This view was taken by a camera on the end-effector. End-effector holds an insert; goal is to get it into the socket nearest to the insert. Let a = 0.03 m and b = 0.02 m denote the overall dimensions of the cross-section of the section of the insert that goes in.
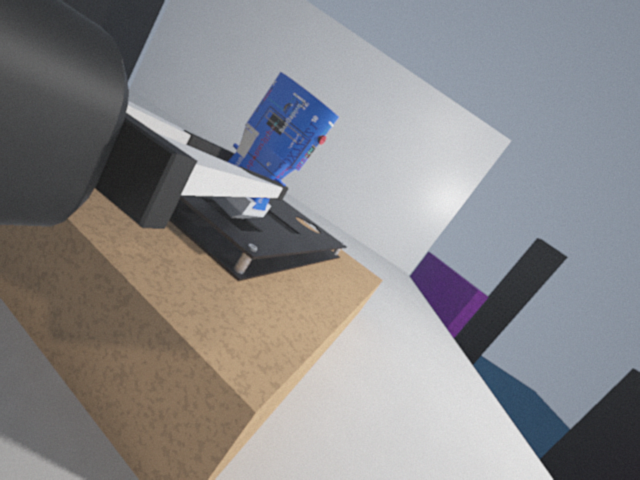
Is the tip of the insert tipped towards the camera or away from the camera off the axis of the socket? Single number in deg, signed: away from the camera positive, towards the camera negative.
4

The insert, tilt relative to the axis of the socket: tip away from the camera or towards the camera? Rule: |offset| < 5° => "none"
none

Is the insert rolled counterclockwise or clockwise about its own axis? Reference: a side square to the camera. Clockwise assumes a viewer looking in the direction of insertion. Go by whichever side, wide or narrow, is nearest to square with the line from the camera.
Clockwise

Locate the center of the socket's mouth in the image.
[232, 215]

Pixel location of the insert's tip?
[228, 208]

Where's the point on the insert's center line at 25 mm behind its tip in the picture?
[253, 172]

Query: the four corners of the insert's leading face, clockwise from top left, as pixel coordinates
[213, 199], [225, 201], [242, 218], [231, 217]

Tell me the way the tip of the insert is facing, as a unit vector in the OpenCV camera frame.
[-0.62, 0.75, 0.23]

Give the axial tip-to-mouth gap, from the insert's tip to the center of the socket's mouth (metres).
0.001

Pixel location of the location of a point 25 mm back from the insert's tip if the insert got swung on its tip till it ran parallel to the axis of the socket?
[250, 170]

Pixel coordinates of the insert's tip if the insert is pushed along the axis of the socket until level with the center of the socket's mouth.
[227, 210]

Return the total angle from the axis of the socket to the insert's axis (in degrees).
6
